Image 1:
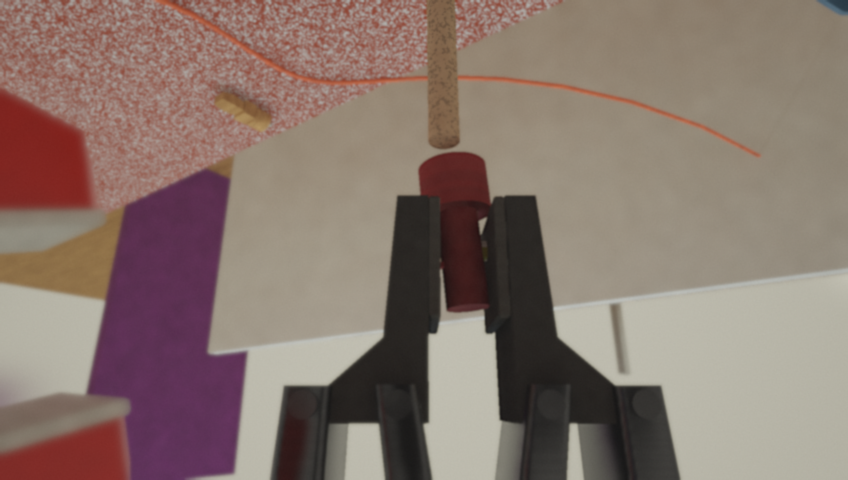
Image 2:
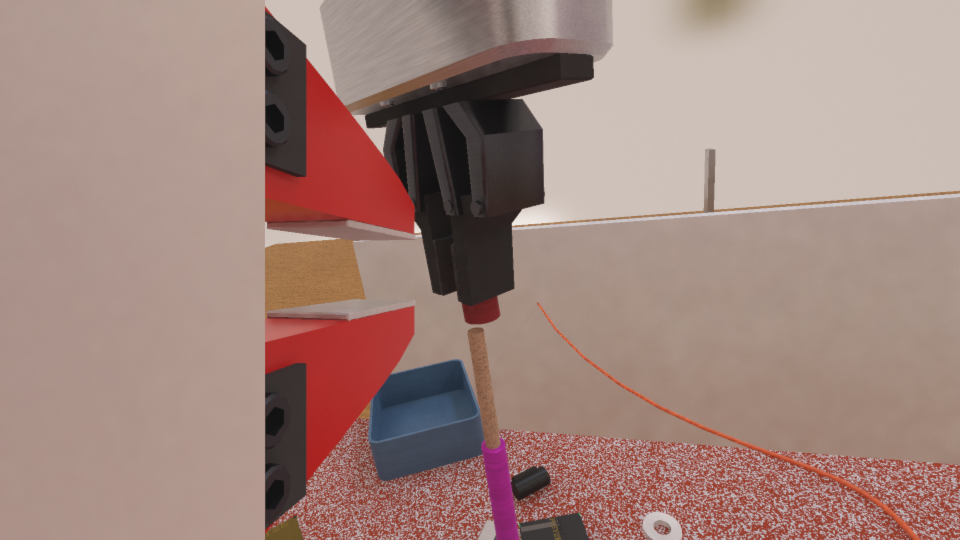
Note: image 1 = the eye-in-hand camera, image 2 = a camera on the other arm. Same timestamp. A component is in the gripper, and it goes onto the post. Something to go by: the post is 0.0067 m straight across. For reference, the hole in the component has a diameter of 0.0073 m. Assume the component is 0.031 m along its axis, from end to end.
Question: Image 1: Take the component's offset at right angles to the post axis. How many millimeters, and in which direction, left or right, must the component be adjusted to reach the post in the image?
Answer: 1.4 mm, left

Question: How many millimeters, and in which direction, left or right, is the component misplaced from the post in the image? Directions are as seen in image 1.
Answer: 1.4 mm, right

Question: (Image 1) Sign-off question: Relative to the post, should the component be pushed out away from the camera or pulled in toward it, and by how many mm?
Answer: In toward the camera, 5.9 mm

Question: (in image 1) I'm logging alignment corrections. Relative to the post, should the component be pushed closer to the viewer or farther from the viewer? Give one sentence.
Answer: It should be pushed closer to the viewer.

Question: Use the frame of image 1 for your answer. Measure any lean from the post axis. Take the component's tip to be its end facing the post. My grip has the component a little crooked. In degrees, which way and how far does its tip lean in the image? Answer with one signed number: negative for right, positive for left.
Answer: 4°
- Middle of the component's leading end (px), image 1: (451, 167)
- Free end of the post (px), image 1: (444, 141)
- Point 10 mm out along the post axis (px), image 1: (445, 184)
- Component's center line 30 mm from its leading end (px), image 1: (467, 302)
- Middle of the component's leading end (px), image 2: (482, 318)
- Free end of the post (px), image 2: (475, 331)
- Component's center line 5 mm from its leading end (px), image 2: (480, 306)
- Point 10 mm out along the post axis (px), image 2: (471, 308)
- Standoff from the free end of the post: 3.0 mm
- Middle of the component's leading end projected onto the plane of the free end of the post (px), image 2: (483, 324)
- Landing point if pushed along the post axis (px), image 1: (451, 155)

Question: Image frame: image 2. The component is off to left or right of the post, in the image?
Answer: Right

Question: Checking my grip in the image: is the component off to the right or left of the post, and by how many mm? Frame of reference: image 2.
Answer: Right, 3.7 mm
